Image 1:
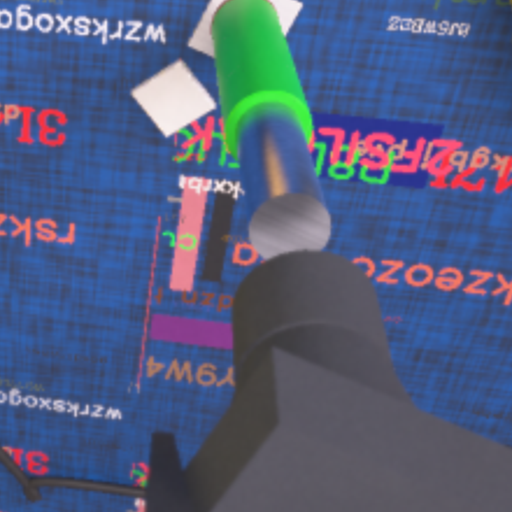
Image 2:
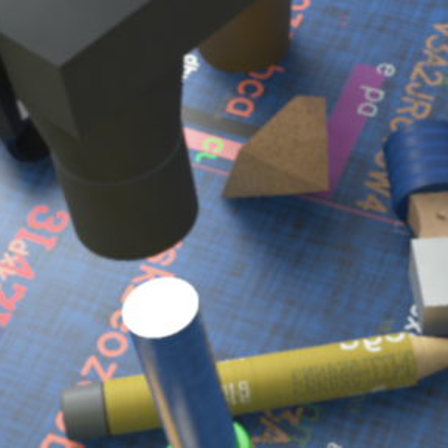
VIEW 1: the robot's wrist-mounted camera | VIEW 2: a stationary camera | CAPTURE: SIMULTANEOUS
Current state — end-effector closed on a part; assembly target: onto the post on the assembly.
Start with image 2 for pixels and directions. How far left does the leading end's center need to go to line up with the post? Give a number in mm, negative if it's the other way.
1.3
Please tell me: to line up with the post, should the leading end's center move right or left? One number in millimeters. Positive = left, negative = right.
1.3
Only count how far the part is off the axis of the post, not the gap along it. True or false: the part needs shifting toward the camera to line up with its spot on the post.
False
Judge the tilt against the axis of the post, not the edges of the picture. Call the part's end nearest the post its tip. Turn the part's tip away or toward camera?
toward
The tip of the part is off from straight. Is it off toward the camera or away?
away
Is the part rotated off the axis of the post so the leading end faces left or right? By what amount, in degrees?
3 degrees left
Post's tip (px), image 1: (289, 229)
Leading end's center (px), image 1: (303, 309)
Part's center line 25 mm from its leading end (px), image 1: (314, 393)
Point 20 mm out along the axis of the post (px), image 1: (299, 275)
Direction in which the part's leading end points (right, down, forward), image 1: [0.16, -0.57, 0.80]
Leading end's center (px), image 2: (136, 213)
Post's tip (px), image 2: (160, 307)
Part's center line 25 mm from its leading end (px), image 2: (114, 126)
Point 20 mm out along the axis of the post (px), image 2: (140, 245)
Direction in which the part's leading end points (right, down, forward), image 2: [0.09, 0.69, 0.72]
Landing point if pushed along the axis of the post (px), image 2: (167, 308)
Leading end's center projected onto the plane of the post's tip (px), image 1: (287, 236)
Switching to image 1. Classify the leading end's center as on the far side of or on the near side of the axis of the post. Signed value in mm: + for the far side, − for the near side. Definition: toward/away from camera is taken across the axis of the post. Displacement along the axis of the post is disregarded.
1.6
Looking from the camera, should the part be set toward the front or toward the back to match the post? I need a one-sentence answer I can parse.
It should be set toward the front.
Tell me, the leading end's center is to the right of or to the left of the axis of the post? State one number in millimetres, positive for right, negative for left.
-0.7
